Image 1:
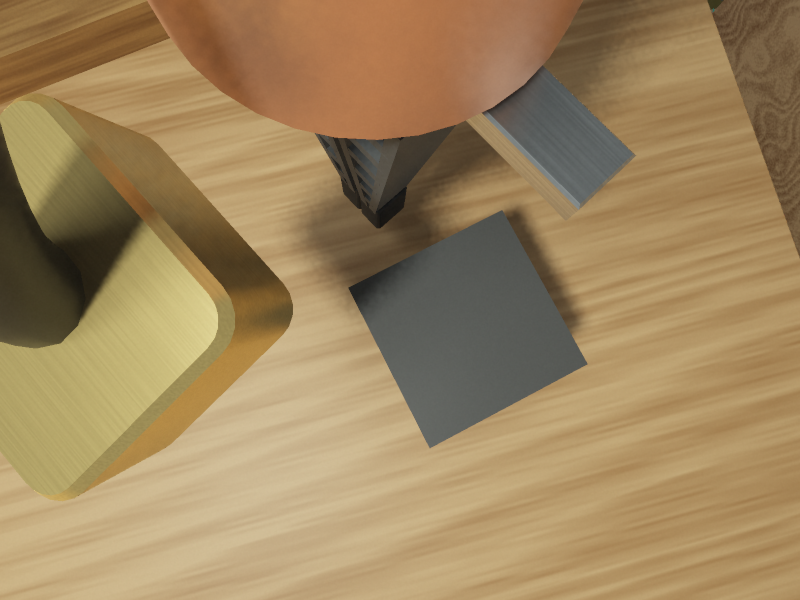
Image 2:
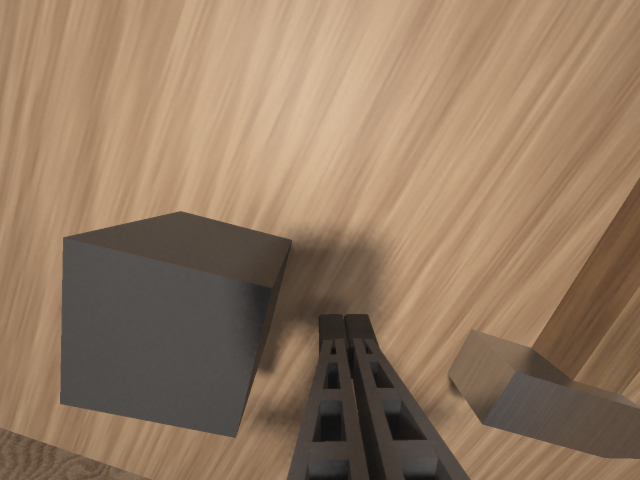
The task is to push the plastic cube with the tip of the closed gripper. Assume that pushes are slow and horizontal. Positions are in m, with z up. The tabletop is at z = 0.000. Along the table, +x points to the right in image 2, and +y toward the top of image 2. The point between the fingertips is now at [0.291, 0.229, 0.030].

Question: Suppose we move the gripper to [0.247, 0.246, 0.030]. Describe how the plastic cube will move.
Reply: It slides, and turns counterclockwise by about 20° (seen from above).

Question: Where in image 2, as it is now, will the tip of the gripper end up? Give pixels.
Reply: [230, 289]

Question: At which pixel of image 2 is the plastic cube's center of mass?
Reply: [203, 302]

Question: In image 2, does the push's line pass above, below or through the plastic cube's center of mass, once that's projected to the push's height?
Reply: Above it
